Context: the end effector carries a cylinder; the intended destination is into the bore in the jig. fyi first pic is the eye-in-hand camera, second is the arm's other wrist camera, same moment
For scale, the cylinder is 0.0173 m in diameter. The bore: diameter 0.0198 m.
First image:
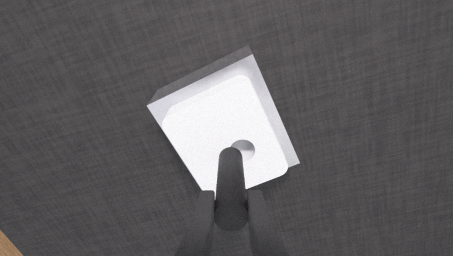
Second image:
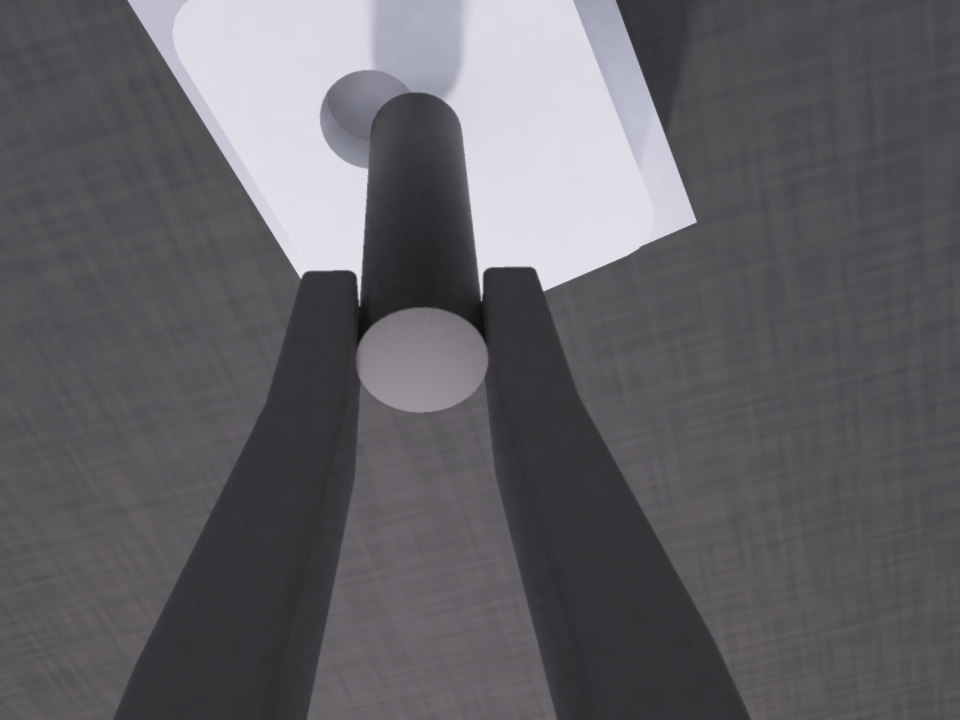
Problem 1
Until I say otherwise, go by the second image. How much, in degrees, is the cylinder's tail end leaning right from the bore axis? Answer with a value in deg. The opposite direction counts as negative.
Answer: 1
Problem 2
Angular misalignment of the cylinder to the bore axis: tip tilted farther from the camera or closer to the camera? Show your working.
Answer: Tip at (416, 136)
50 mm back along its center line: (420, 280)
If it were straight, that would be at (415, 245)
The difference has a component of 35.8 px farther from the camera
At about 6.27 px/mm, that's 35.8 / 6.27 = 5.7 mm
Its tail end leans asin(5.7 / 50) = 7° that way, so its tip points closer to the camera
So: Closer
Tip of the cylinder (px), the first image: (230, 157)
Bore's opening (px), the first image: (242, 150)
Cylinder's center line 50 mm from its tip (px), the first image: (230, 195)
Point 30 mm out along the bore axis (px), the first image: (244, 173)
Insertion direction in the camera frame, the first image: [0.00, -0.45, 0.89]
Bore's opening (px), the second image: (370, 120)
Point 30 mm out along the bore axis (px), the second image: (362, 173)
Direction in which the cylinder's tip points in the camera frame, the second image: [-0.06, -0.61, 0.79]
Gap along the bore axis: 10.0 mm
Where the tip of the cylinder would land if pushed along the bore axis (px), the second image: (416, 120)
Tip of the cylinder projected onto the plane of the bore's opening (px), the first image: (230, 151)
